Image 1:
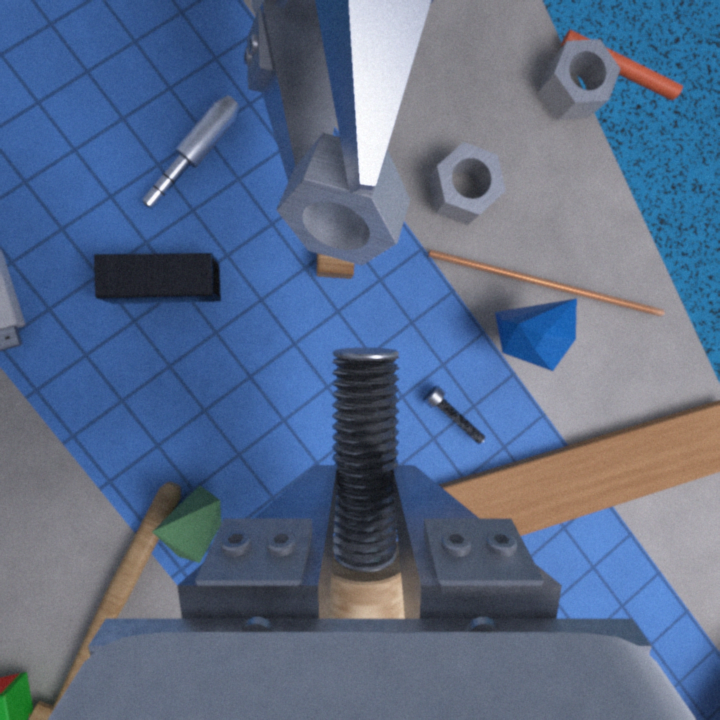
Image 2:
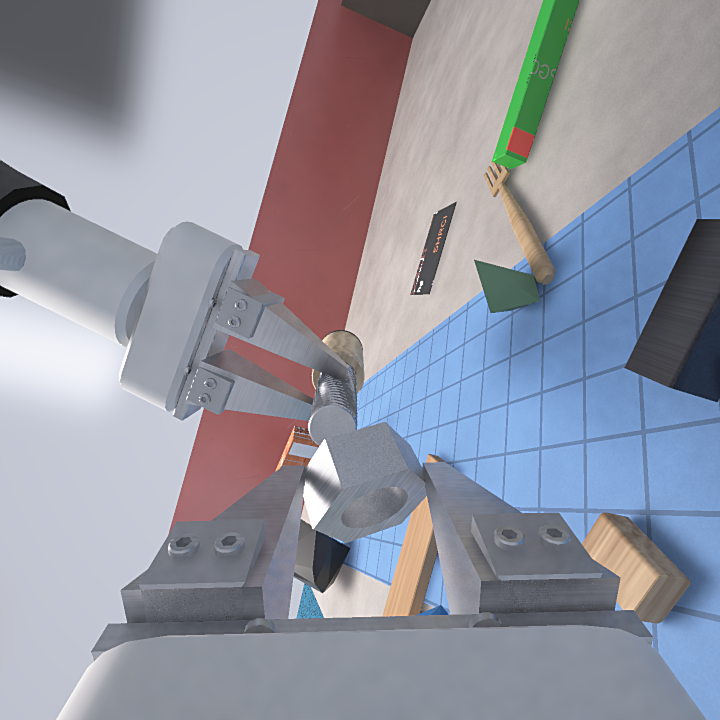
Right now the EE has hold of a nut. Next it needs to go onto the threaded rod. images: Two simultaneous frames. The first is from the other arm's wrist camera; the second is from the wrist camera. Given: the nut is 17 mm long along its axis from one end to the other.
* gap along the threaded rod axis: 35.6 mm
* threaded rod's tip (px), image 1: [365, 350]
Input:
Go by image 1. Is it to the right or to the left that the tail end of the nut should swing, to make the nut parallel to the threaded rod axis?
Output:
left
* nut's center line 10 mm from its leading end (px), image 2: [366, 487]
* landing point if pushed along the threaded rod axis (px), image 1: [336, 348]
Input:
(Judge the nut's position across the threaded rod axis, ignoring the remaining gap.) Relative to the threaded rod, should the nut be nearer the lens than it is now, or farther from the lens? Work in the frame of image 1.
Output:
Nearer
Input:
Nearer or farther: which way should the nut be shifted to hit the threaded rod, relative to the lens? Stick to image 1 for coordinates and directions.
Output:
Nearer
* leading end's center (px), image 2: [355, 460]
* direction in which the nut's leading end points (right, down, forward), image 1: [-0.27, 0.89, -0.37]
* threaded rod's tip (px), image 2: [332, 428]
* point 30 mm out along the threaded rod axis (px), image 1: [366, 244]
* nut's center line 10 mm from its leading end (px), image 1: [345, 201]
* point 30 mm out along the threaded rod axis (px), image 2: [328, 467]
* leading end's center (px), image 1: [336, 227]
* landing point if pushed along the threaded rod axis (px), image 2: [355, 415]
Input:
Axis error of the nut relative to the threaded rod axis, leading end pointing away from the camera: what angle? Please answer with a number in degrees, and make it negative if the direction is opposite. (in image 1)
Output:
-29
